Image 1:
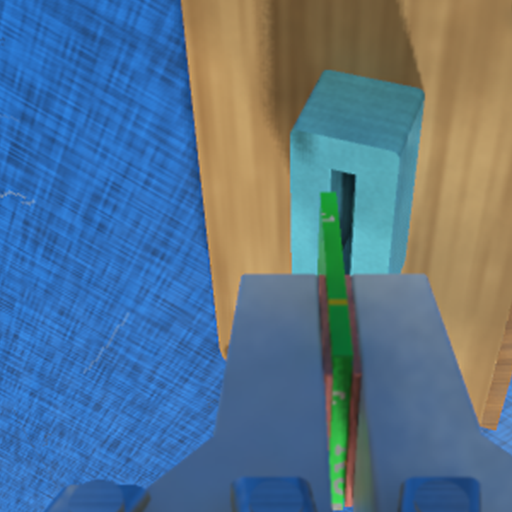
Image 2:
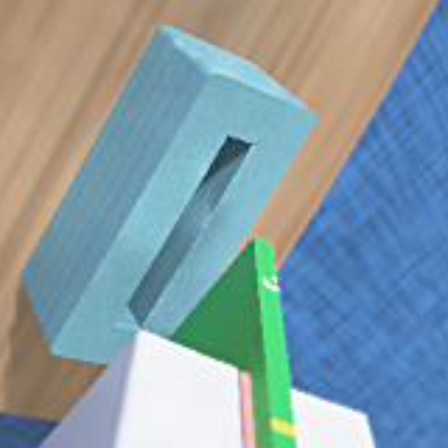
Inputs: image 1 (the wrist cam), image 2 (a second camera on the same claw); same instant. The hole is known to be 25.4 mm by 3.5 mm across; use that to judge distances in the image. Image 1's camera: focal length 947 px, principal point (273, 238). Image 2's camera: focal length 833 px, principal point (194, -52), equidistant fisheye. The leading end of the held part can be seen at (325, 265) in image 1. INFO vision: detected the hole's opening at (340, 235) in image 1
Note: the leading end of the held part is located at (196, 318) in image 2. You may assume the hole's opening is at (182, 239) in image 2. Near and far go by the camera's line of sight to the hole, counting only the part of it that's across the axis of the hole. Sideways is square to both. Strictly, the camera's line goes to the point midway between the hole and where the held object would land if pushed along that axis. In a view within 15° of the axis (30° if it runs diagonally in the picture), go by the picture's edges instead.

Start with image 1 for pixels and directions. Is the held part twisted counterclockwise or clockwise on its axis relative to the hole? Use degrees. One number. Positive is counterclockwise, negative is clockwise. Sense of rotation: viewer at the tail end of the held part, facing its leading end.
+1
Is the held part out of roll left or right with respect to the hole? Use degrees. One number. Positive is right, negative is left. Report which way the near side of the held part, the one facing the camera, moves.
-1
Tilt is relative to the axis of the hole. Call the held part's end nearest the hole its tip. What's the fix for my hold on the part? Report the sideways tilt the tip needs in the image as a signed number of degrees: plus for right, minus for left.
16°
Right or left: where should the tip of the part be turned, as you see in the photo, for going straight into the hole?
right
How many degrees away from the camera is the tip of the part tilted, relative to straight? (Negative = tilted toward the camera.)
18°
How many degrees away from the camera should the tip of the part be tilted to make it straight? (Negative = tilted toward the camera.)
-18°
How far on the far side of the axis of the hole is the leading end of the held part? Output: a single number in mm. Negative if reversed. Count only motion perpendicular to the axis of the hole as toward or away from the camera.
-4
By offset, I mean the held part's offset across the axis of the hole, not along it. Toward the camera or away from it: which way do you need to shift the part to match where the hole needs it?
Away
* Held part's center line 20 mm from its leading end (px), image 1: (332, 364)
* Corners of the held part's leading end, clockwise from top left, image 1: (320, 191), (336, 191), (329, 332), (315, 332)
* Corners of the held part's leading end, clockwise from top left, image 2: (253, 234), (272, 243), (146, 388), (129, 381)
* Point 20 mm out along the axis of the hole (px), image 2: (271, 356)
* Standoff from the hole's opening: 9 mm
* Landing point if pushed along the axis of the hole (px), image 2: (160, 265)
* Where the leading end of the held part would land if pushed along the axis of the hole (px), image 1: (345, 218)
